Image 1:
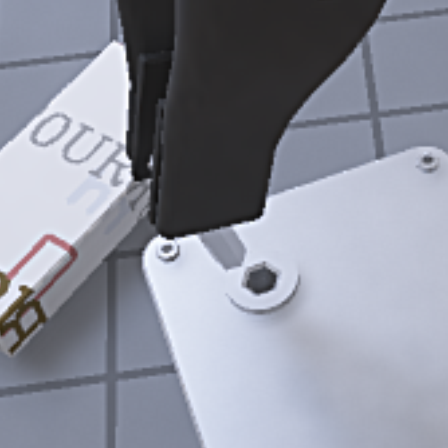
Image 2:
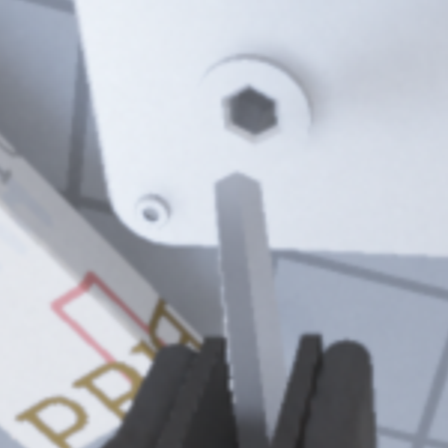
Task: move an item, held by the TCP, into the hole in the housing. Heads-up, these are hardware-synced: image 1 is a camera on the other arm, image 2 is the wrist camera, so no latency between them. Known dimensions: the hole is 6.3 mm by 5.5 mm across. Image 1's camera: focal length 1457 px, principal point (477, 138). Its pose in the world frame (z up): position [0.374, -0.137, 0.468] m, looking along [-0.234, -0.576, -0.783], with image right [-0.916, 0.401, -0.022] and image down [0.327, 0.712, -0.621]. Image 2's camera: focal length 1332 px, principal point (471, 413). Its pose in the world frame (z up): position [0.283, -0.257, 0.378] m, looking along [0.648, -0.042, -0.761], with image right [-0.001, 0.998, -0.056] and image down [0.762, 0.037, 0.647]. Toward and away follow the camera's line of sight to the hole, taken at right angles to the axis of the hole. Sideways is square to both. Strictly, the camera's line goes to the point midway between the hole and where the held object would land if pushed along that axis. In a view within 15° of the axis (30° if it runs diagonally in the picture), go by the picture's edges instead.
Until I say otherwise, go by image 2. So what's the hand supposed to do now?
Swing the item's rear end 16 deg left, pivoting on its tip. Roll it 6 deg counterclockwise, as seen from its rear end. Move the item 1 mm left and 4 mm toward the camera. Then slide it straight in.
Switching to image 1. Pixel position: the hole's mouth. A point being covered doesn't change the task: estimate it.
(261, 278)
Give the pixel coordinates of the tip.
(231, 255)
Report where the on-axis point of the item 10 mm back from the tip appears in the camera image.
(219, 238)
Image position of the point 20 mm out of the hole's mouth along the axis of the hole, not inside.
(245, 216)
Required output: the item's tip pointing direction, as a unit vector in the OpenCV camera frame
[0.05, 0.38, 0.92]
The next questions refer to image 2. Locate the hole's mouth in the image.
(252, 114)
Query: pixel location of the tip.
(236, 190)
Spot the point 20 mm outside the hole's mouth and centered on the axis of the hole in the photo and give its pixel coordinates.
(217, 206)
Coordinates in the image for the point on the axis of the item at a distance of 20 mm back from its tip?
(250, 313)
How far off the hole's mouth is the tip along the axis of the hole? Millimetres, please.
10 mm
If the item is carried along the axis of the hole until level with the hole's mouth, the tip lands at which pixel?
(252, 147)
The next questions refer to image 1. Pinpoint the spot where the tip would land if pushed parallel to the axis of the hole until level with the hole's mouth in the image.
(239, 285)
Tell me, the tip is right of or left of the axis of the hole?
left
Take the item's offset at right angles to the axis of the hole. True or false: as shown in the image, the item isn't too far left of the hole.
False
